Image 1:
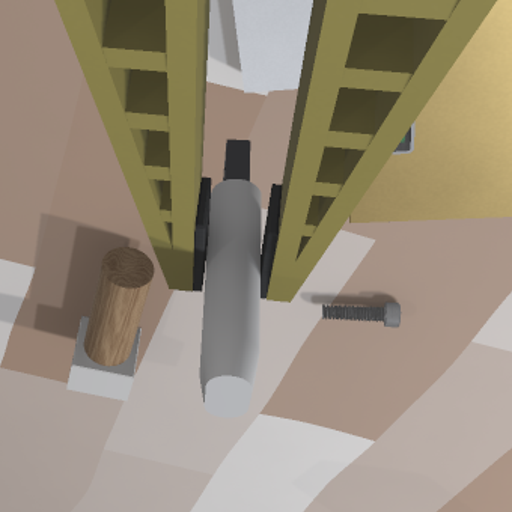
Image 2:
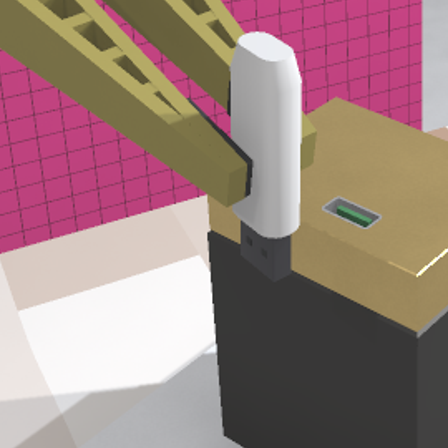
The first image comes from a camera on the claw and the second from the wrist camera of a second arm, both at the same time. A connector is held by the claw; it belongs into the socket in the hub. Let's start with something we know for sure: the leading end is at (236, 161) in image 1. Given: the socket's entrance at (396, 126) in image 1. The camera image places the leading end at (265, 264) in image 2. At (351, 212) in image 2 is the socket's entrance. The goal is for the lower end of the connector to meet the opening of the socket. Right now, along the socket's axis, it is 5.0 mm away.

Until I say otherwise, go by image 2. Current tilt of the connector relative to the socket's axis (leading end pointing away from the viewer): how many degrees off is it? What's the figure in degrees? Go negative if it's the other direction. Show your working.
If it were straight, the connector would be seen about 53° from end-on
It's seen about 52° from end-on
Its rear end leans 53 - 52 = 1° toward the viewer, so its leading end points away from the viewer
=> 1
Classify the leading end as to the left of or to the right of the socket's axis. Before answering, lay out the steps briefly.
Leading end at (265, 264), socket at (351, 212)
Gap along the axis ≈ 5.0 mm
Pushed straight in, it lands at (266, 283)
Its miss has a component of 87.7 px to the left
Scale that way ≈ 4.6 px/mm
Offset = 87.7 / 4.6 = 19.1 mm
=> left
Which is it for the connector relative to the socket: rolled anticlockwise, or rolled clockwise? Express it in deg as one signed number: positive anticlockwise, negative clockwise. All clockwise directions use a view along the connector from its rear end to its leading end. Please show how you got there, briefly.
Across its leading end, its midline runs from (256, 269) to (274, 260)
Matched to the socket, that would run from (258, 269) to (273, 259)
So it's rolled about 10° clockwise
=> -10
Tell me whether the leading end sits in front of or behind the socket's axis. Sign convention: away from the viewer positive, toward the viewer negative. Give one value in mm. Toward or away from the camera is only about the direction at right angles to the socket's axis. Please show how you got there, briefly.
Image 2: leading end at (265, 264), socket at (351, 212)
Image 1: leading end at (236, 161), socket at (396, 126)
Let g be the gap along the axis, d the offset away from image 2's camera, and s the offset to the right in image 2
s ≈ -19.1 mm
In image 2 it looks -9.8 mm out along the axis: 0.82 g + 0.58 d + 0.02 s = -9.8
In image 1 it looks 3.0 mm out along the axis: 0.65 g - 0.47 d + 0.59 s = 3.0
Solving: g = 5.0 mm, d = -23.4 mm
=> -23.4
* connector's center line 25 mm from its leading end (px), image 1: (232, 262)
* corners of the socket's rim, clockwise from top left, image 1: (382, 100), (412, 98), (410, 150), (382, 152)
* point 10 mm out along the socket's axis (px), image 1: (400, 162)
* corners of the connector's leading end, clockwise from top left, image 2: (239, 255), (257, 246), (291, 274), (273, 283)
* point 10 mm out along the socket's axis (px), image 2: (350, 176)
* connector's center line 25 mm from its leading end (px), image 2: (265, 164)
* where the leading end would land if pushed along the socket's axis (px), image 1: (237, 144)
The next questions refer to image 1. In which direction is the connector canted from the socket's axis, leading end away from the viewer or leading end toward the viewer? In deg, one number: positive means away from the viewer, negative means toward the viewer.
-3
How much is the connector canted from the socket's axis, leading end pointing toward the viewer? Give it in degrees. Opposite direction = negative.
3
